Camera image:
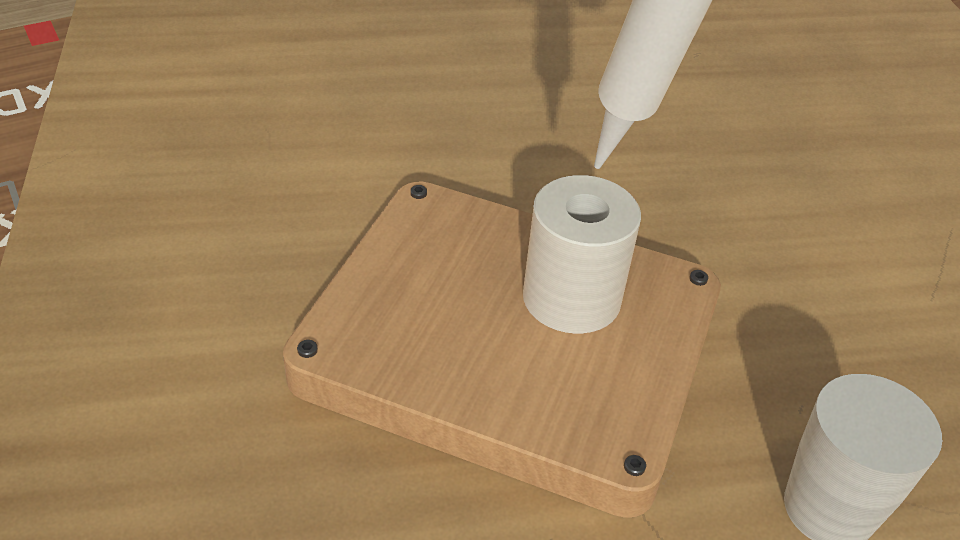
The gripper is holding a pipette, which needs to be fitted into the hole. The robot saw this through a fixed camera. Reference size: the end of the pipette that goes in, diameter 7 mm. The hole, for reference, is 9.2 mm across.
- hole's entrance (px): (587, 208)
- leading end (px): (597, 165)
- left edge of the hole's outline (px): (565, 204)
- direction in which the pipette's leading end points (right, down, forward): [-0.13, 0.43, 0.89]
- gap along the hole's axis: 9.4 mm
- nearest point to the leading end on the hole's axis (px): (593, 172)
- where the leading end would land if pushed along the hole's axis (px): (591, 201)
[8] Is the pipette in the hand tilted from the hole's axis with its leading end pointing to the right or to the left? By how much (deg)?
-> left, 8.0°
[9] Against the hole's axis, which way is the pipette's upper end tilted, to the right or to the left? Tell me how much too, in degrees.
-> right, 8.0°
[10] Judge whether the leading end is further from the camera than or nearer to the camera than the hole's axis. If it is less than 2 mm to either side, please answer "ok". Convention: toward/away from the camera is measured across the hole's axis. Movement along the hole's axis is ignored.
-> further
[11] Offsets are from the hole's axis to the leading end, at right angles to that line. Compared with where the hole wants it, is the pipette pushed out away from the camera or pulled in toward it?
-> Pushed out
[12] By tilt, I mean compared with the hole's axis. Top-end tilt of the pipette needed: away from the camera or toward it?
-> The top end needs tilting 18.5° away from the camera.
